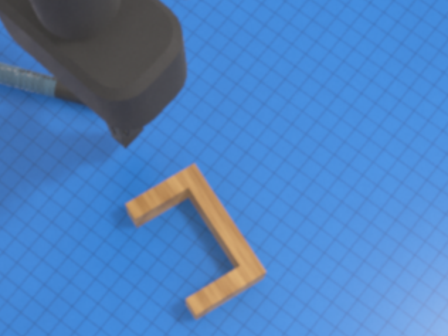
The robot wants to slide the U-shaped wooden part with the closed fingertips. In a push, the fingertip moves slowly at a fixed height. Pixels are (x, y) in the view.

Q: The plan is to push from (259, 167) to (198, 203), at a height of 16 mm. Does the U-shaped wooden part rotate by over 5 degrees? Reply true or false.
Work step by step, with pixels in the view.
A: In the view, it goes mostly left.
The center of mass is at (204, 235).
The push's line passes above the center of mass.
Pushing left, above the center of mass, turns it counterclockwise.
Answer: true
